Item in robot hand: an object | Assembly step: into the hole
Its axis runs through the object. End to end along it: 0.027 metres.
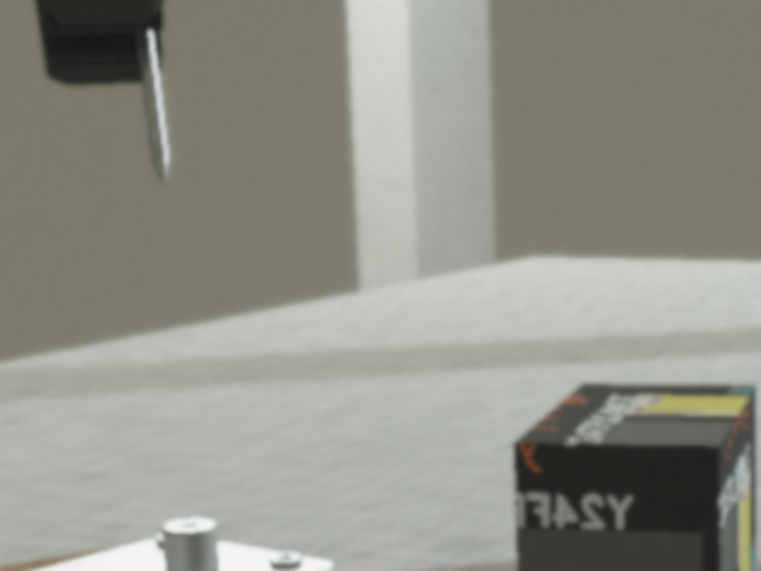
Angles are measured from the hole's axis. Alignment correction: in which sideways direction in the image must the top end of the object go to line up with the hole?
Right

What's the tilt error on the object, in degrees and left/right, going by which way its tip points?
3.2° right

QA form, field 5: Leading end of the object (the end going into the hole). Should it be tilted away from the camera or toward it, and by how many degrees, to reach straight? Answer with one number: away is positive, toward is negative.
30.4°

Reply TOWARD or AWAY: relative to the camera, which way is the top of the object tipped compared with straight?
AWAY

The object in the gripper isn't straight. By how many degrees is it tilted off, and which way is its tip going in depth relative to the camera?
30.4°, tip toward the camera

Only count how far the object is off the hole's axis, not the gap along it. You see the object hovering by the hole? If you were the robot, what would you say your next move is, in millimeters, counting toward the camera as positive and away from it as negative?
-3.6 mm

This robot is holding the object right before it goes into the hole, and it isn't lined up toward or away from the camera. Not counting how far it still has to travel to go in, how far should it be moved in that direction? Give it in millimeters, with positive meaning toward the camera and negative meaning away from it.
-3.6 mm
